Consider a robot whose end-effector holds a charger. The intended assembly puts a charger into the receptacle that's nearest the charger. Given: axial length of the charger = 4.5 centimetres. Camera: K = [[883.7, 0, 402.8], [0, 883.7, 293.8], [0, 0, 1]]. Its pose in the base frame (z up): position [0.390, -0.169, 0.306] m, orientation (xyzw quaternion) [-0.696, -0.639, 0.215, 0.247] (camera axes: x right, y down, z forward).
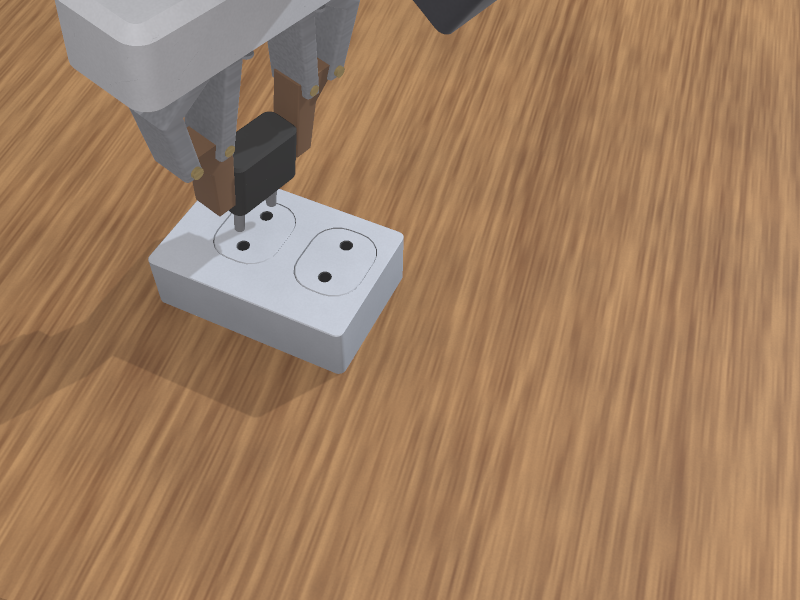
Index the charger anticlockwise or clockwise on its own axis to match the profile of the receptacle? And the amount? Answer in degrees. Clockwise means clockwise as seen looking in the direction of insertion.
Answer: 13 deg anticlockwise
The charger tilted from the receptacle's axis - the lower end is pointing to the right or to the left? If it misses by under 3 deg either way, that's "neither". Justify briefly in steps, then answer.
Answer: Lower end at (255, 216)
30 mm back along its center line: (254, 166)
If it were straight, that would be at (247, 163)
The difference has a component of 7.2 px to the right
At about 2.57 px/mm, that's 7.2 / 2.57 = 2.8 mm
Its top leans asin(2.8 / 30) = 5° that way, so its lower end points to the left
Answer: left
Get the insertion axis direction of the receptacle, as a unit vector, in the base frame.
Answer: [0.00, 0.00, -1.00]
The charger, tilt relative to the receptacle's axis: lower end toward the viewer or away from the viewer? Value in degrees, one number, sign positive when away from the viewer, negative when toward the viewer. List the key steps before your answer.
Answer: If it were straight, the charger would be seen about 44° from end-on
It's seen about 40° from end-on
Its top leans 44 - 40 = 4° toward the viewer, so its lower end points away from the viewer
Answer: 4
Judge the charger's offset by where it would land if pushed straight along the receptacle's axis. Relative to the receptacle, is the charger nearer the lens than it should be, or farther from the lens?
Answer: Farther
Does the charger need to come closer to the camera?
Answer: Yes.
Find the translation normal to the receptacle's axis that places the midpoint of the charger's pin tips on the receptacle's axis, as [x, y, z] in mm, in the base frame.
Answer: [1.3, -1.2, 0.0]
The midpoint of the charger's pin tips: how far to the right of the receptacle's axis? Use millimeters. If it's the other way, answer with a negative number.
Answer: 1.4
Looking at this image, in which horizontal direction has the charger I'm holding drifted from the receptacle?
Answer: To the right.
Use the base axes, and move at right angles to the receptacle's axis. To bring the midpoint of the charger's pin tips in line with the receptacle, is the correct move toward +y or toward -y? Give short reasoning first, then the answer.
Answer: Move to the right ≈ -1.4 mm, along [-0.13, 0.99, 0.00]
Move away from the viewer ≈ -1.1 mm, along [-0.99, -0.13, 0.00]
y: -1.4 × 0.99 + -1.1 × -0.13 = -1.2 mm
Answer: -y
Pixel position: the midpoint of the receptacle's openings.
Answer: (254, 230)
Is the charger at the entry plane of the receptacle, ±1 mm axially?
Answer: no
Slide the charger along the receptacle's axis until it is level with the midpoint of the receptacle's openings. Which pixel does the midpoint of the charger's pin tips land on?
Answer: (257, 228)
